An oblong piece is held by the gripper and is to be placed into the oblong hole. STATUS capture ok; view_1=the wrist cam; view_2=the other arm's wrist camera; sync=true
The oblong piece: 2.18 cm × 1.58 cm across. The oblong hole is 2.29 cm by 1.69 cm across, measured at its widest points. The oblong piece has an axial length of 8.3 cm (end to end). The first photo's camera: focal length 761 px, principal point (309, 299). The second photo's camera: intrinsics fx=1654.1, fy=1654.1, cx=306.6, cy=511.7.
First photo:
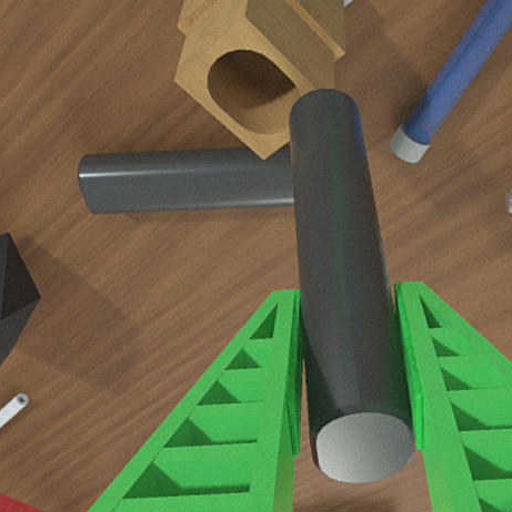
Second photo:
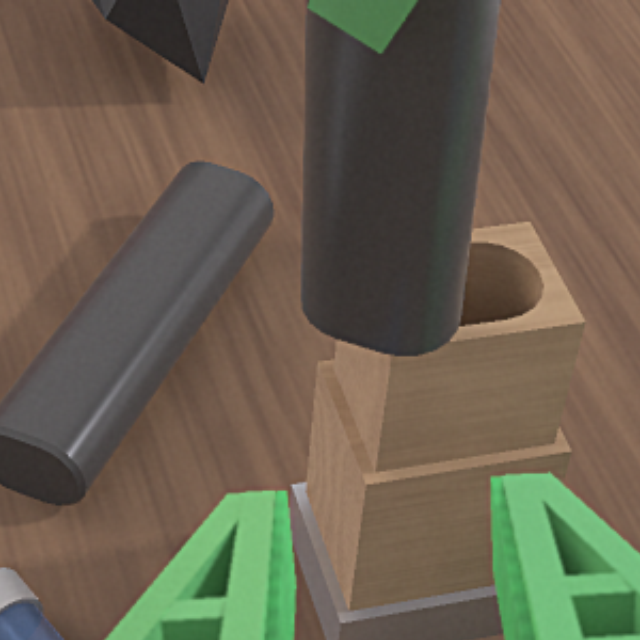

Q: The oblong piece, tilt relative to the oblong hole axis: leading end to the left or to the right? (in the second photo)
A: Right
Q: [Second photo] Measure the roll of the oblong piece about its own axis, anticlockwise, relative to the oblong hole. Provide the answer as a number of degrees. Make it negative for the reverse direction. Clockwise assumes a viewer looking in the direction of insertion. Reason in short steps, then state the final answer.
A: Across its leading end, its midline runs from (312, 291) to (449, 332)
Matched to the oblong hole, that would run from (310, 325) to (449, 299)
So it's rolled about 37° clockwise
Answer: -37
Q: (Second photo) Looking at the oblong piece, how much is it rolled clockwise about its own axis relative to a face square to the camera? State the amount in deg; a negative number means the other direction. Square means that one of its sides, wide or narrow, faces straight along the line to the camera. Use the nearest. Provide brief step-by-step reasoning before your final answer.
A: Across its leading end, its midline runs from (312, 291) to (449, 332)
Square to the camera, that would run from (307, 307) to (453, 316)
So it's rolled about 18° clockwise
Answer: +18
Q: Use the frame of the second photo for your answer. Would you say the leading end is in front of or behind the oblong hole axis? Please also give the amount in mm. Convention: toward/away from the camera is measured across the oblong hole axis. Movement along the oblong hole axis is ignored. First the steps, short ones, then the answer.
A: The second photo: leading end at (380, 311), oblong hole at (464, 283)
The first photo: leading end at (324, 128), oblong hole at (255, 93)
Let g be the gap along the axis, d the offset away from the second photo's camera, and s the offset to the right in the second photo
s ≈ -10.8 mm
In the second photo it looks -5.6 mm out along the axis: 0.76 g + 0.65 d + 0.02 s = -5.6
In the first photo it looks 16.5 mm across the axis (right is positive): -0.89 d - 0.46 s = 16.5
Solving: g = 4.0 mm, d = -13.0 mm
Answer: 13.0 mm in front
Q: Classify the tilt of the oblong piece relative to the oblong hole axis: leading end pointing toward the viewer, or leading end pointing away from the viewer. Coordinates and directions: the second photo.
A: Away
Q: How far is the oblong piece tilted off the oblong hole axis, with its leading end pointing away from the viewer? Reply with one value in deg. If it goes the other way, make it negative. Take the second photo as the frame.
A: +4
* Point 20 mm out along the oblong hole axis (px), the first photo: (248, 146)
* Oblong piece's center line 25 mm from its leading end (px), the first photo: (333, 200)
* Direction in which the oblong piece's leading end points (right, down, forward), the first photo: [-0.06, -0.73, 0.68]
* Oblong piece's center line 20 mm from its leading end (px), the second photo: (388, 198)
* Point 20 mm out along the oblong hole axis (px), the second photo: (484, 167)
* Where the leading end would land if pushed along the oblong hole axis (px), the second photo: (377, 333)
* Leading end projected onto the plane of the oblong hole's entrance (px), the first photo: (325, 118)
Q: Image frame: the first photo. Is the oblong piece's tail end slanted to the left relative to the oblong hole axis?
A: No
